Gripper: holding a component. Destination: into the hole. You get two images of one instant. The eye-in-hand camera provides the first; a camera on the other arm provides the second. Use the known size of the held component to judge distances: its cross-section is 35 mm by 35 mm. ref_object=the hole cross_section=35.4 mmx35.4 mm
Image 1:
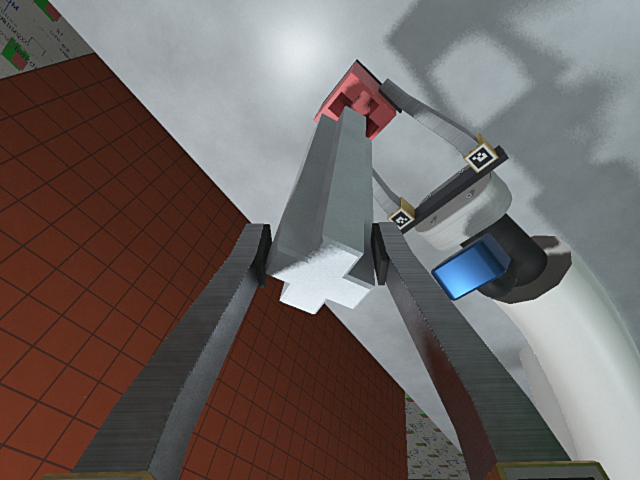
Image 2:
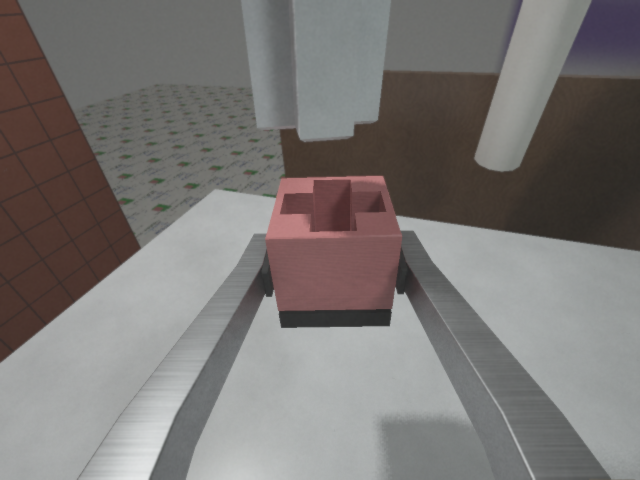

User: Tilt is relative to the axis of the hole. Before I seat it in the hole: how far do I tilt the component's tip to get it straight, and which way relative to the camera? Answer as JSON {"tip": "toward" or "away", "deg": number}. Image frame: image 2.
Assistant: {"tip": "toward", "deg": 2}
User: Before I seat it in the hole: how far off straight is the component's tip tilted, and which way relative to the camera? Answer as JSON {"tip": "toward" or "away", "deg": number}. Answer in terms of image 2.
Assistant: {"tip": "away", "deg": 2}
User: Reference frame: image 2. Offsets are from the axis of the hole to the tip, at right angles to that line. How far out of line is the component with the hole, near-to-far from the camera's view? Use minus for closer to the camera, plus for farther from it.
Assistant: +2.4 mm
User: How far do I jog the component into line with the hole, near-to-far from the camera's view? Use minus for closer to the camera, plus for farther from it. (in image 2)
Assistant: -2.4 mm
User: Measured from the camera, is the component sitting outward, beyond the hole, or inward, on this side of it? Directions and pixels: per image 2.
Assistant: Outward
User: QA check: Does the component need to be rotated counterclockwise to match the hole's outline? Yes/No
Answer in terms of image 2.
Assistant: No
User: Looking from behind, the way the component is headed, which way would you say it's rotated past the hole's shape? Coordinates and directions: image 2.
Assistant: Counterclockwise.
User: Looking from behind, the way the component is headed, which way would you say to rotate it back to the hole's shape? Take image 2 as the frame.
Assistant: Clockwise.
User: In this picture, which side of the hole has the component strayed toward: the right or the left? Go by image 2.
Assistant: It has strayed toward the left.
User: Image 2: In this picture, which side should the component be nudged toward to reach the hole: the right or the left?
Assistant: It should be nudged toward the right.
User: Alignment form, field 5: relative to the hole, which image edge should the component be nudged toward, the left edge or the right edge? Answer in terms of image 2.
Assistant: Right edge
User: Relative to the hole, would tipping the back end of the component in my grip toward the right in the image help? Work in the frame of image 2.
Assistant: No
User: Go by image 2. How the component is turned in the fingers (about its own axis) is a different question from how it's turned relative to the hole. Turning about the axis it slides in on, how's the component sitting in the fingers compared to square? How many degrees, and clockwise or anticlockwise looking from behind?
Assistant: 26 degrees clockwise
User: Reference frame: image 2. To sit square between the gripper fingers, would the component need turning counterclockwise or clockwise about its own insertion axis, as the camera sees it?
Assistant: Counterclockwise
